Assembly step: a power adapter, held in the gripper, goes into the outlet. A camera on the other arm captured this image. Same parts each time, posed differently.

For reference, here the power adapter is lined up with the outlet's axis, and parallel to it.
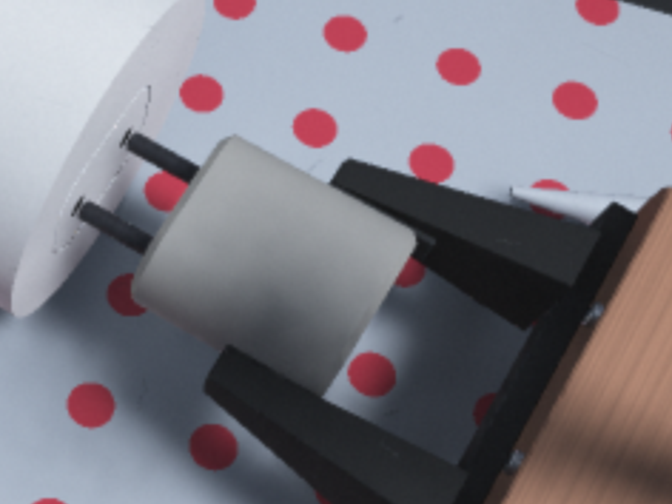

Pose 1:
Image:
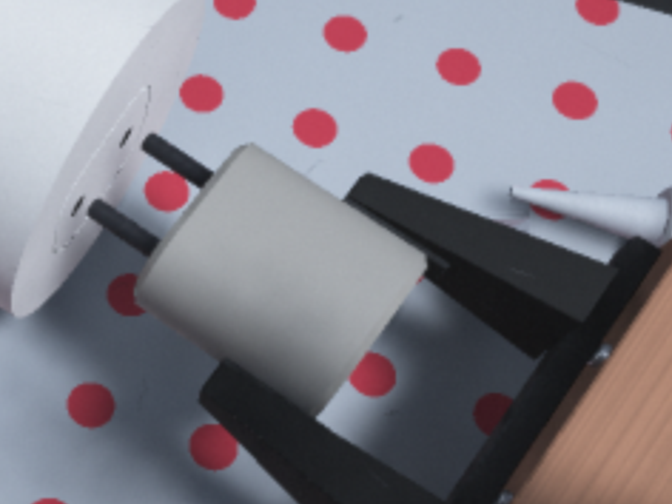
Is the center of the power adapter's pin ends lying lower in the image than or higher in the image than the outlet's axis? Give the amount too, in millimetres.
1 mm higher
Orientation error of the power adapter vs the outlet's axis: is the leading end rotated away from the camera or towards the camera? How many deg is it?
1° away
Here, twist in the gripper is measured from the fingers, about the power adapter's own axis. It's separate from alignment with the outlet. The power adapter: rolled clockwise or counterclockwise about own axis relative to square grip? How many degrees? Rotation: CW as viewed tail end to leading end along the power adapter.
3° clockwise
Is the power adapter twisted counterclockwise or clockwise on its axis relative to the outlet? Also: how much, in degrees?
0°
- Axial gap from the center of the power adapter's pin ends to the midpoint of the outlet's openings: 4 mm

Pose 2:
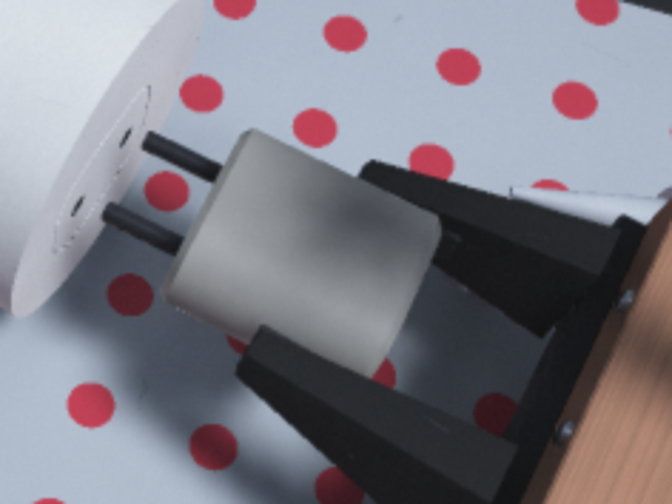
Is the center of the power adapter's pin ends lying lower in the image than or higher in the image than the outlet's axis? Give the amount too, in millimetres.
2 mm higher
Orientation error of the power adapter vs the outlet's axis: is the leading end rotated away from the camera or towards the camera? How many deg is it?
5° towards
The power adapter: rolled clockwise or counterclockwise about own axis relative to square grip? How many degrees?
8° counterclockwise
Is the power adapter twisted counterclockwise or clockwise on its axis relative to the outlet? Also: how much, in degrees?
4° clockwise
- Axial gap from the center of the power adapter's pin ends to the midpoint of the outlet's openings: 5 mm

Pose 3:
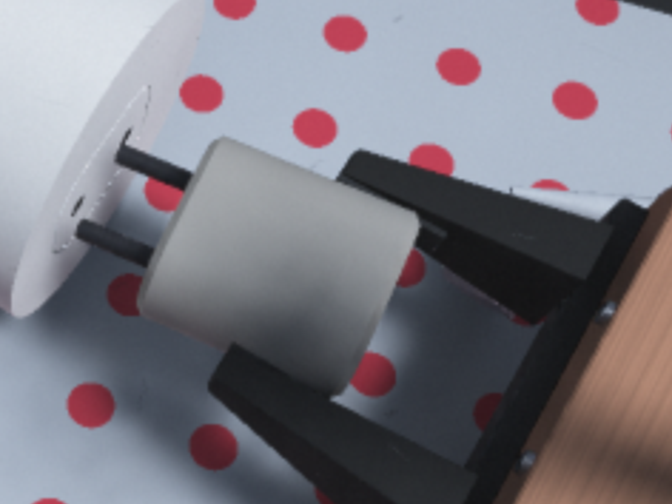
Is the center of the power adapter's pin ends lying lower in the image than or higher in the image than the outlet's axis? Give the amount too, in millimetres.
4 mm lower
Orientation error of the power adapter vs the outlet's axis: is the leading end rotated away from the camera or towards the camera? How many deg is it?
1° towards
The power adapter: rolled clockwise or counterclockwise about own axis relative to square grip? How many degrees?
0°
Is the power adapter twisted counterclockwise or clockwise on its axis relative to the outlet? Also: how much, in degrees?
0°
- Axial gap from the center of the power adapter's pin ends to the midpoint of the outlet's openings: 2 mm

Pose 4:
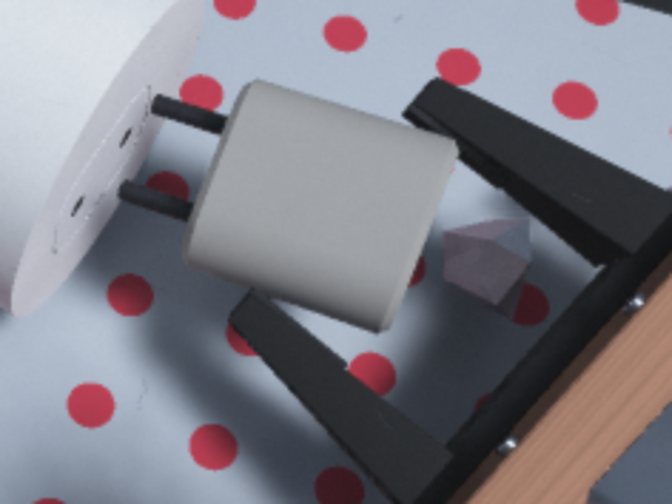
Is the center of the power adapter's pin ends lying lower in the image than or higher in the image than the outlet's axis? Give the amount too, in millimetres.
8 mm higher
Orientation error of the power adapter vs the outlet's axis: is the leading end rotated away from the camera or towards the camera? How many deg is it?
1° away
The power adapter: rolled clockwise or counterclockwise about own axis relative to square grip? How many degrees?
1° counterclockwise
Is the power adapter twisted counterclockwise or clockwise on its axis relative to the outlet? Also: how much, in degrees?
21° counterclockwise
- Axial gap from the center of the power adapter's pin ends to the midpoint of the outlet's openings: 3 mm

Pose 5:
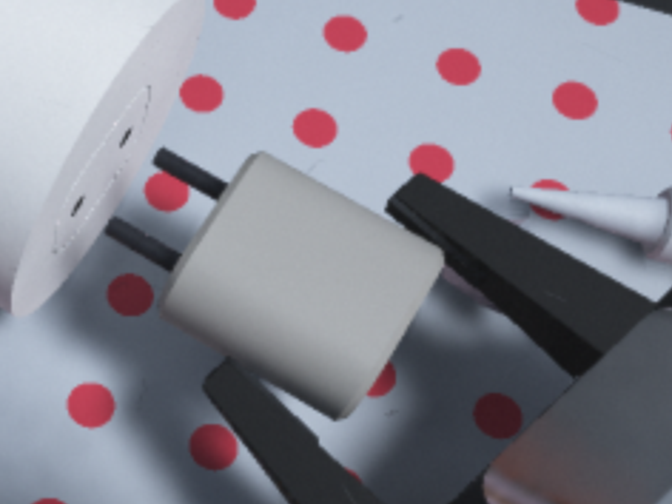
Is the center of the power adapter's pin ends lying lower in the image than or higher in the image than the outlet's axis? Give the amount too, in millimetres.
0 mm
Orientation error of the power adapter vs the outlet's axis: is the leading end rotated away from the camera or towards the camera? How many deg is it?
0°
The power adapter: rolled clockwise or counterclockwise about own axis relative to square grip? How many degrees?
15° clockwise
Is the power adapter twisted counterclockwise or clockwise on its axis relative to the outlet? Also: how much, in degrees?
0°
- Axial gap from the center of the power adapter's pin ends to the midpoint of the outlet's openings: 7 mm
